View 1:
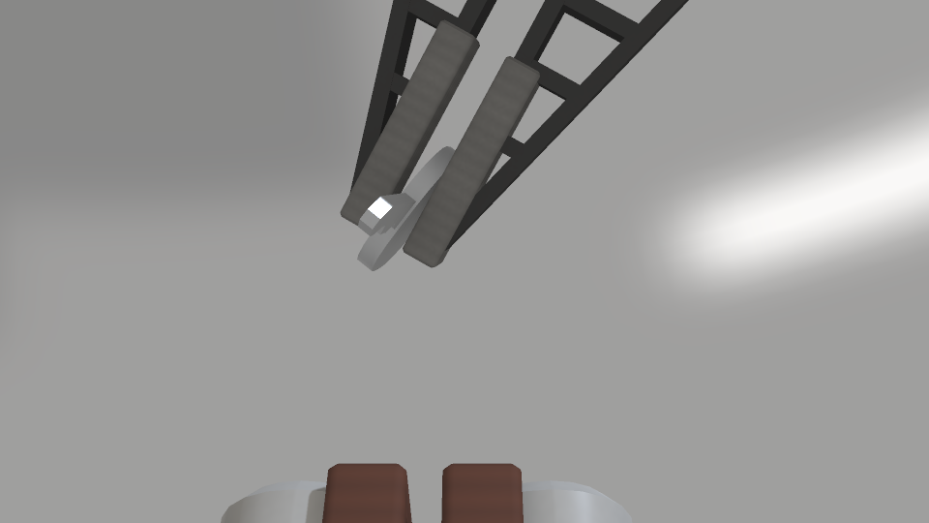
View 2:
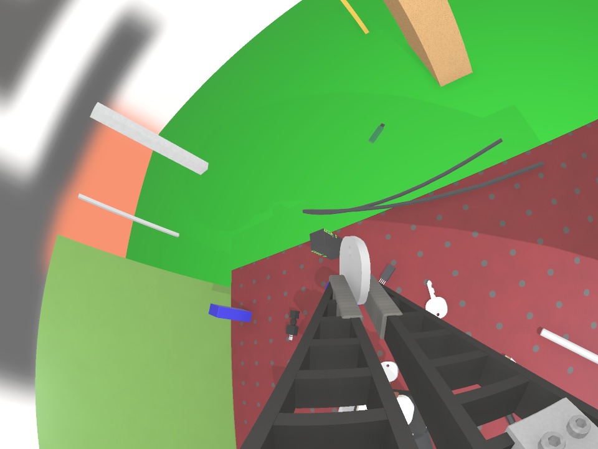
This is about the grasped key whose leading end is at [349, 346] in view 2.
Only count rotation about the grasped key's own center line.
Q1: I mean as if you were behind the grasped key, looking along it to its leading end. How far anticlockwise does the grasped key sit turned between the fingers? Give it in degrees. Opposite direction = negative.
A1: 9
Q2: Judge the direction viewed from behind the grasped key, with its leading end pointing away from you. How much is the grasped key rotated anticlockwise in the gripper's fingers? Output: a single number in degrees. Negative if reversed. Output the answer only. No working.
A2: 9
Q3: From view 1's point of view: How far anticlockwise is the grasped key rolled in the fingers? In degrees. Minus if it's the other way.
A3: -9
